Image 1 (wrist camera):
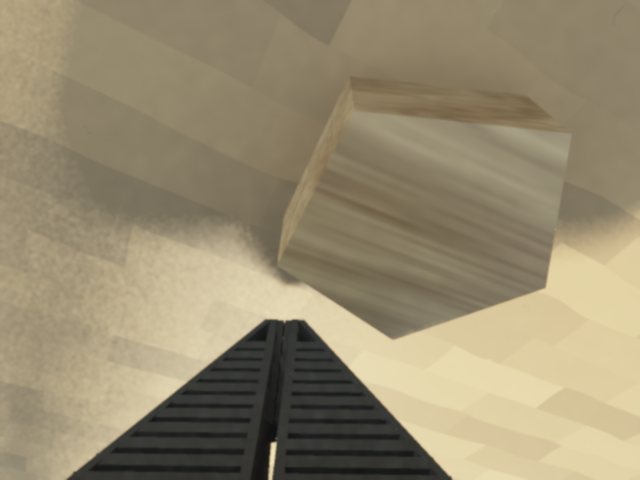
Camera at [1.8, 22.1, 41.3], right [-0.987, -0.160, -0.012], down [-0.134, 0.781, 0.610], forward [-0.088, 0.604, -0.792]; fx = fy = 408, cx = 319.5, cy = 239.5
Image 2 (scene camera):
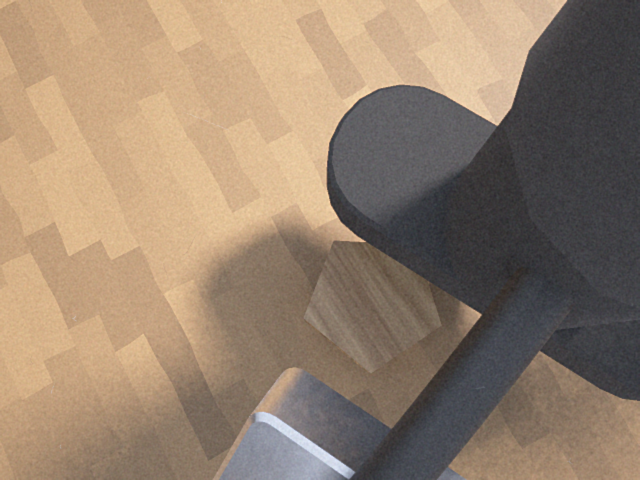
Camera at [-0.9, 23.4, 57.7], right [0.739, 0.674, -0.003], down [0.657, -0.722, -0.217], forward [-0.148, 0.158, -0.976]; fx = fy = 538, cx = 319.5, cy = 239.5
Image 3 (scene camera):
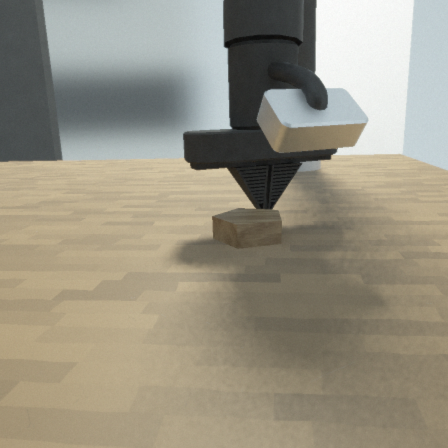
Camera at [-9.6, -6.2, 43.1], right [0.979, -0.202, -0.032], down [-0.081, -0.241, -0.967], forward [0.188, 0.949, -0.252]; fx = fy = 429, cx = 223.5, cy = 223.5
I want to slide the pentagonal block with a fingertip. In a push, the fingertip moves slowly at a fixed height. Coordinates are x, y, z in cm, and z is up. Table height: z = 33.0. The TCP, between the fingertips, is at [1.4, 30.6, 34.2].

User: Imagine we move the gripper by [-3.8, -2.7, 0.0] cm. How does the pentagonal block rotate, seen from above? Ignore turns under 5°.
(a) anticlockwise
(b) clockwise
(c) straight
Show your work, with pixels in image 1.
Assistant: The push goes from [285, 330] to [460, 275].
In image 1, it goes mostly right.
The center of mass is at [416, 215]. Projected to the push's height, it's at [419, 223].
The push's line passes below the center of mass.
Pushing right, below the center of mass, turns it counterclockwise.
Answer: a
